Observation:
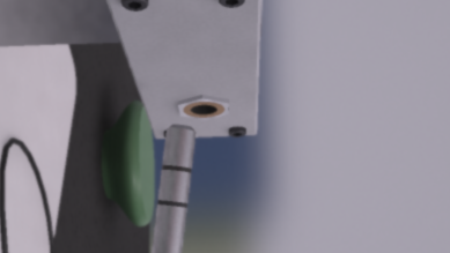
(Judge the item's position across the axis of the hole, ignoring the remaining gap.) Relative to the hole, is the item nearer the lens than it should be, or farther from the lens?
Nearer
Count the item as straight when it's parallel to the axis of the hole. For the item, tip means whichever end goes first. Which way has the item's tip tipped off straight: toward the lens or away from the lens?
Toward the lens, by 13°.
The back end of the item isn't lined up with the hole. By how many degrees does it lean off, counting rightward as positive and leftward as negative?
-8°
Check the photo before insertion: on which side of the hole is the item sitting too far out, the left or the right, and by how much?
The left, 5.2 mm
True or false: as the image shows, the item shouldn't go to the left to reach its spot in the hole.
True
